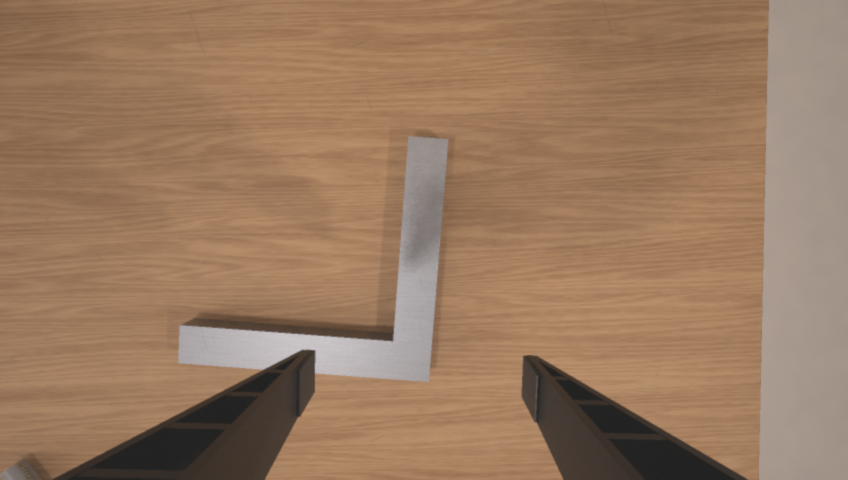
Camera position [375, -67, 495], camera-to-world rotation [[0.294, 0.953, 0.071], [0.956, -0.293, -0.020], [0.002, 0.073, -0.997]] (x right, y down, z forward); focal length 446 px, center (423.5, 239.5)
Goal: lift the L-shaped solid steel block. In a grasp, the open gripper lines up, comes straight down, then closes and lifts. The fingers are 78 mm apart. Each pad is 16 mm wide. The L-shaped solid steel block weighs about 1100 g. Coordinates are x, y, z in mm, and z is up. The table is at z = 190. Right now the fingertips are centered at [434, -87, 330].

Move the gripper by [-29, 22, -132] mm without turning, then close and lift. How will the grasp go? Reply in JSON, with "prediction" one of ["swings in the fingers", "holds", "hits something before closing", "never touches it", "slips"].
{"prediction": "swings in the fingers"}

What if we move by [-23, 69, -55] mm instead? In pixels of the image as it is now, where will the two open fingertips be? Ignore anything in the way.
[459, 245] and [617, 249]

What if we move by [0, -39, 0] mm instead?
[216, 400] and [422, 405]

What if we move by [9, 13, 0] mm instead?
[356, 382] and [562, 388]

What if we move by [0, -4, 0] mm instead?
[306, 373] and [512, 378]

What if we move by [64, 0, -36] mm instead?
[376, 470] and [543, 474]
